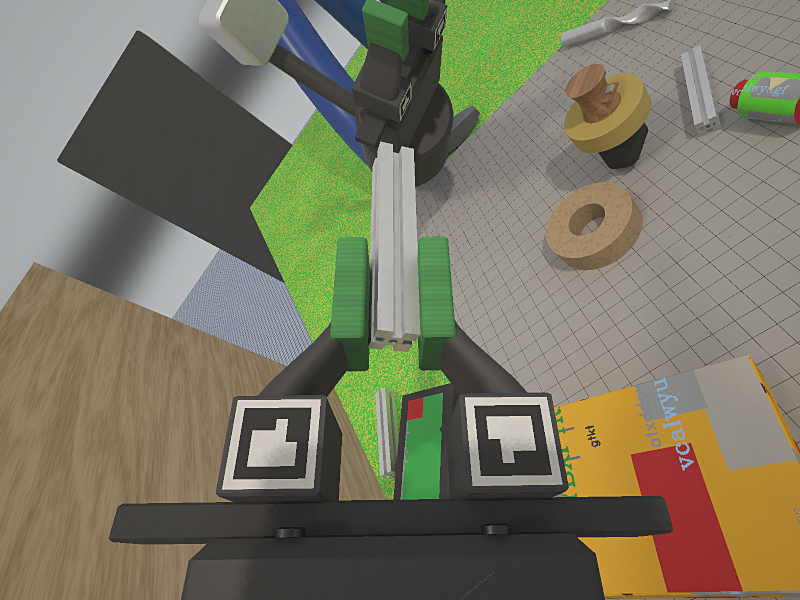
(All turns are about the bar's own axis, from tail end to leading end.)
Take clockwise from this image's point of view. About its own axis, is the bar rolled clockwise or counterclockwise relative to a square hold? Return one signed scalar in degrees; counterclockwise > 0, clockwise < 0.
-16

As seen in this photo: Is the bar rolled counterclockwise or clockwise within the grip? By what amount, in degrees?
clockwise, 16°

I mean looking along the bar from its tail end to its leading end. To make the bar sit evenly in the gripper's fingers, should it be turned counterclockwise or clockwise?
counterclockwise

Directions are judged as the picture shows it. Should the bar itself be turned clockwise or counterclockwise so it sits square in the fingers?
counterclockwise
